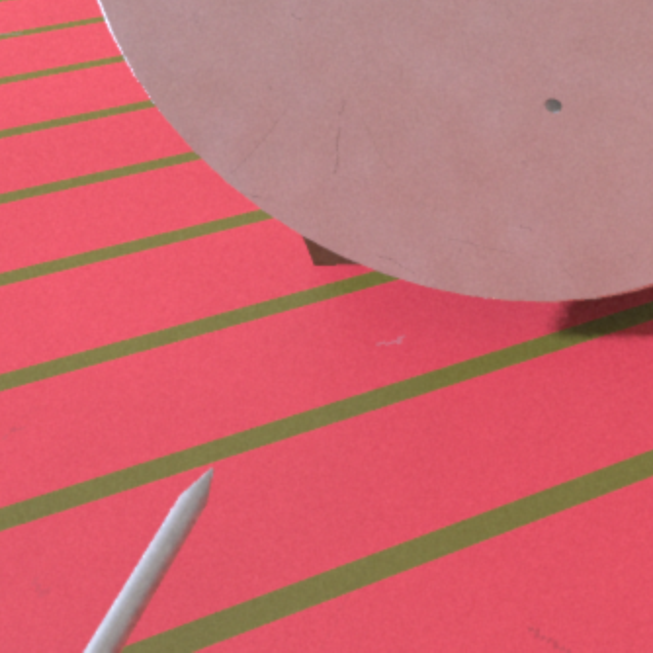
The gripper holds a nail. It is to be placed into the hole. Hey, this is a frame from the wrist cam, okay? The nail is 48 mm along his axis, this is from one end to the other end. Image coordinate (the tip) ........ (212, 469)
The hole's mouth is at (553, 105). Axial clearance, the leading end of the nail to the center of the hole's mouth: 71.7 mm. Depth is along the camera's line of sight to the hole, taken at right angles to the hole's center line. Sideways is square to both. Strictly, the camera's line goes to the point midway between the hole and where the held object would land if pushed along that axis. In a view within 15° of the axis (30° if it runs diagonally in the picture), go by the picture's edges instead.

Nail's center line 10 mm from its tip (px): (149, 574)
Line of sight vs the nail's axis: 53°
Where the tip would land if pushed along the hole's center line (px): (506, 71)
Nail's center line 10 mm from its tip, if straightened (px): (133, 575)
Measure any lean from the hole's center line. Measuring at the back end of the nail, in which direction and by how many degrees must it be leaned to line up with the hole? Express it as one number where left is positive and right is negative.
+5°
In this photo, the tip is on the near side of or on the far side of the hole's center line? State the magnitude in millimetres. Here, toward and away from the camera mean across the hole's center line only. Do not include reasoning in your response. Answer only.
1.2 mm to the near side
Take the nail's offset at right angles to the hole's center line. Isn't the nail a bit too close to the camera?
Yes
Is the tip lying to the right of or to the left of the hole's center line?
Left
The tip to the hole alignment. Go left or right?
Right
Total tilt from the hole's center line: 7°
